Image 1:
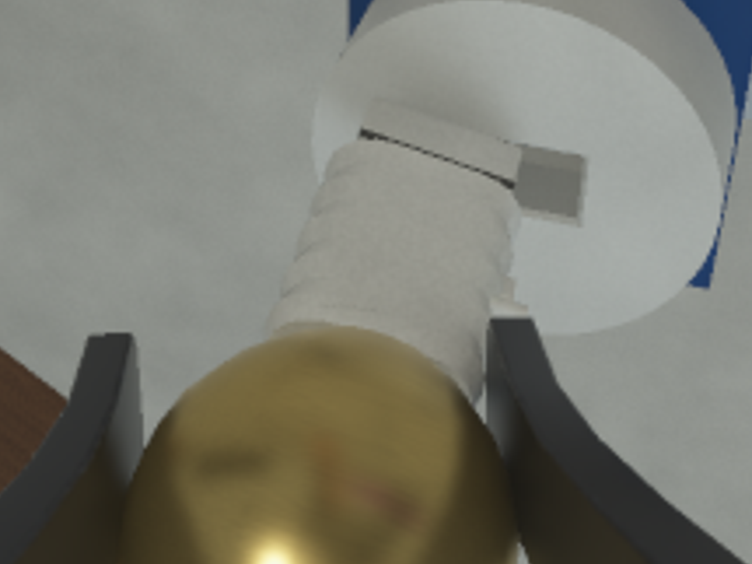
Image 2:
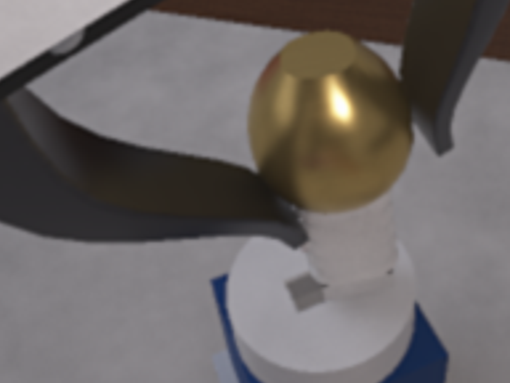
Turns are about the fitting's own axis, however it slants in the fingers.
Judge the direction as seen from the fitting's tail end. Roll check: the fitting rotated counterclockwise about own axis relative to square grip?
no
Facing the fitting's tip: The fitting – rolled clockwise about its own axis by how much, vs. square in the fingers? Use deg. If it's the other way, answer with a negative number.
-14
